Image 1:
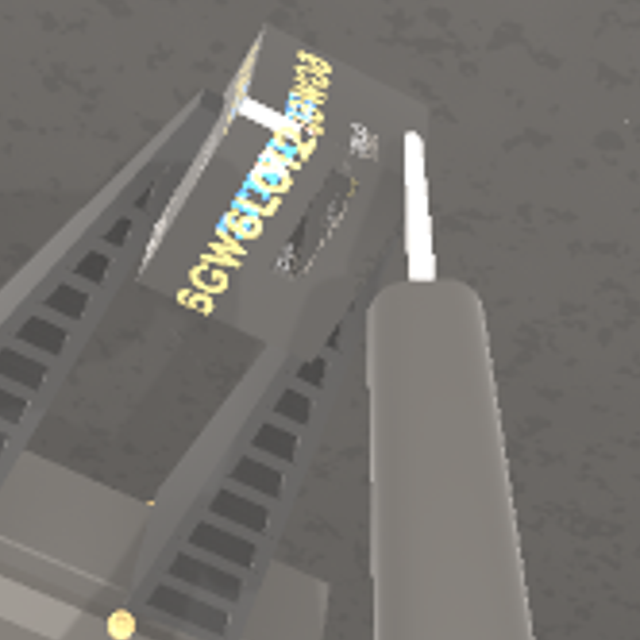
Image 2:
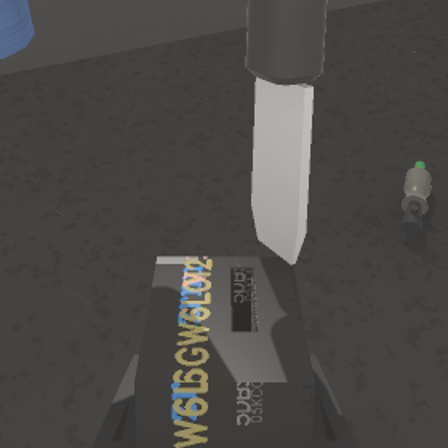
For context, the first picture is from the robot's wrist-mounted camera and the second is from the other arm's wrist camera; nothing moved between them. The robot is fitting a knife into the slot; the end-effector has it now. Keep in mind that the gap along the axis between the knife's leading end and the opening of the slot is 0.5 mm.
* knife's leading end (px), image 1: (412, 171)
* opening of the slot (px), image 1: (314, 226)
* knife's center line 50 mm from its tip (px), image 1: (429, 371)
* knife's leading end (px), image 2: (275, 250)
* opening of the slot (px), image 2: (243, 297)
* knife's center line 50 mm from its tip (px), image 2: (285, 36)
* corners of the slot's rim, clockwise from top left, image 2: (231, 268), (251, 268), (256, 331), (232, 331)
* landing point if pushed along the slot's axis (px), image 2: (275, 252)
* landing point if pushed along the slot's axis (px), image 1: (412, 170)
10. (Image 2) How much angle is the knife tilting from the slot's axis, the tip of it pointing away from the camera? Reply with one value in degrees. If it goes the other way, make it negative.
-4
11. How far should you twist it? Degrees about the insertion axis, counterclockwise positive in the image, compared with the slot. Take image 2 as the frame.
-31
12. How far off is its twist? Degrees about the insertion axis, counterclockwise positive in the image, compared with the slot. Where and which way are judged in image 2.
+31
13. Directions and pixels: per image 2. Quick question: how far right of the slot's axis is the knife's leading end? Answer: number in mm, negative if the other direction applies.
6.9
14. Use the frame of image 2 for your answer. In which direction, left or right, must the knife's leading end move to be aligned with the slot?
left
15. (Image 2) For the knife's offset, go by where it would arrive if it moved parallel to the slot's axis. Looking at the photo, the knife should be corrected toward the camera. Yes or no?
Yes
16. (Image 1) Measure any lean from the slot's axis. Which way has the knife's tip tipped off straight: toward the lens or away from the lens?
Away from the lens, by 3°.
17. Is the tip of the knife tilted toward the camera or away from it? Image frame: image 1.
away
